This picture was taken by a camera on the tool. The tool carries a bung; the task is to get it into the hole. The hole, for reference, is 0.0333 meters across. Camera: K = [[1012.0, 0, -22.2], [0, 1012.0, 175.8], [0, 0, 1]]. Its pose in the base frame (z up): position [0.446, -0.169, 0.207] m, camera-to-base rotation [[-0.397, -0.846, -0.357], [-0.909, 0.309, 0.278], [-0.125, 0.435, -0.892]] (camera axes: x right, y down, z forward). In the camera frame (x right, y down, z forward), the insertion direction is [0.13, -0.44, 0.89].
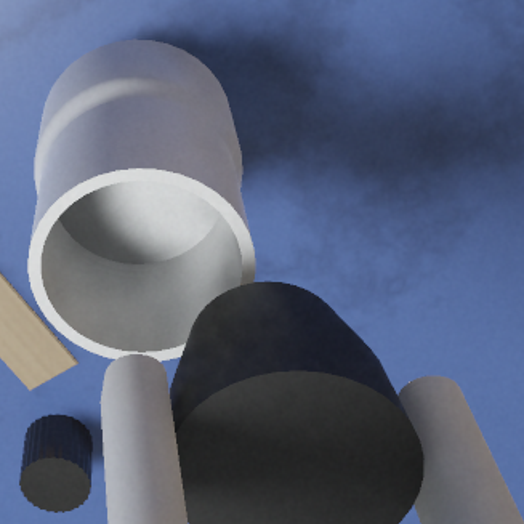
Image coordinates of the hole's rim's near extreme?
(126, 181)
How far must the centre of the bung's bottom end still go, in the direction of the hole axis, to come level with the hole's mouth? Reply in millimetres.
5 mm
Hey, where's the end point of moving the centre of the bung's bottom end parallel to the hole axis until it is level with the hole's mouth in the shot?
(260, 327)
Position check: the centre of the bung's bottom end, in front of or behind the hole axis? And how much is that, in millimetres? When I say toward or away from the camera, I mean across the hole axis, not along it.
behind, 14 mm
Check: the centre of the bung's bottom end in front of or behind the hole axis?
behind
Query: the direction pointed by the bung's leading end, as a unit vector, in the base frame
[0.00, 0.00, -1.00]
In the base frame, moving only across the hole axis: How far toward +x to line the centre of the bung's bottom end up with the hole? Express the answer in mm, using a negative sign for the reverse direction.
17
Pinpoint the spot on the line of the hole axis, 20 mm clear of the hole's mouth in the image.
(142, 339)
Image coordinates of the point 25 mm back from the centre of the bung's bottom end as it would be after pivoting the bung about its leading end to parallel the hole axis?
(287, 448)
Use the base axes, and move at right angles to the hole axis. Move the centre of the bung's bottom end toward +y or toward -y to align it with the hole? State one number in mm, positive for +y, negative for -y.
15
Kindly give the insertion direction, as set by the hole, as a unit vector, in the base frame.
[0.00, 0.00, -1.00]
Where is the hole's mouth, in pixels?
(140, 270)
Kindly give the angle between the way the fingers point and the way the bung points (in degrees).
8°
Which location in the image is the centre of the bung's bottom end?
(265, 345)
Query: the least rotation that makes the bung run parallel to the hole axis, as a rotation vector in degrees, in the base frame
[0, 0, 0]
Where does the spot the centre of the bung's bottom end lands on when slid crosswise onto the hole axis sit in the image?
(140, 287)
